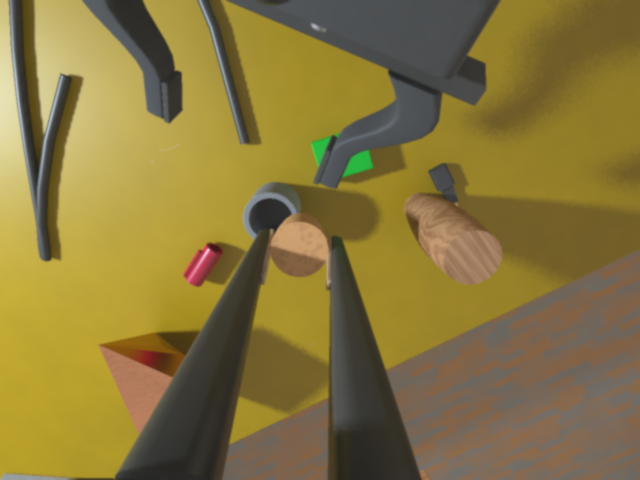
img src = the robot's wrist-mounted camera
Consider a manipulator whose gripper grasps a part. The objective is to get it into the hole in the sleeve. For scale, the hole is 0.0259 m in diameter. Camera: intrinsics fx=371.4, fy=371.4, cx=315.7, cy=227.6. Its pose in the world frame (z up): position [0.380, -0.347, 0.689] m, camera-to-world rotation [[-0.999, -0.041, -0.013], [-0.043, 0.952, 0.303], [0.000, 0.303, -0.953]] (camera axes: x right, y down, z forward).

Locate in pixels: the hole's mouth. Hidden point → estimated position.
(270, 219)

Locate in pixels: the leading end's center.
(301, 232)

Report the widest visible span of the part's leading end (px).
41 px

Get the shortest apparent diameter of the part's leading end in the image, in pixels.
39 px

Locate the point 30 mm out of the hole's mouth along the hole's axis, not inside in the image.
(263, 236)

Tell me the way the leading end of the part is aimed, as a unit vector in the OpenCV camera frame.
[0.00, -0.26, 0.97]

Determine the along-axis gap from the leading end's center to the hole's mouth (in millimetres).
20.2 mm

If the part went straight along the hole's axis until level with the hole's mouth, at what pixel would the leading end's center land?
(302, 222)

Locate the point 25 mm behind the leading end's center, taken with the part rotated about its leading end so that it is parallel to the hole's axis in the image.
(299, 249)

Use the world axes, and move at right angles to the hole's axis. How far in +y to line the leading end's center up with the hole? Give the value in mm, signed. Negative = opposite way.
-0.6

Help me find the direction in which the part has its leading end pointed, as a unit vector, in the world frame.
[0.00, 0.05, -1.00]

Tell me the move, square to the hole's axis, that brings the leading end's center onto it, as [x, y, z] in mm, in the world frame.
[18.8, -0.6, 0.0]

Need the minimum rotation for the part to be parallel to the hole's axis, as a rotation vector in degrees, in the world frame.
[-3, 0, 0]

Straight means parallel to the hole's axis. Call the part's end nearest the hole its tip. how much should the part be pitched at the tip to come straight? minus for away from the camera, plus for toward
+3°

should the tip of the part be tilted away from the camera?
no
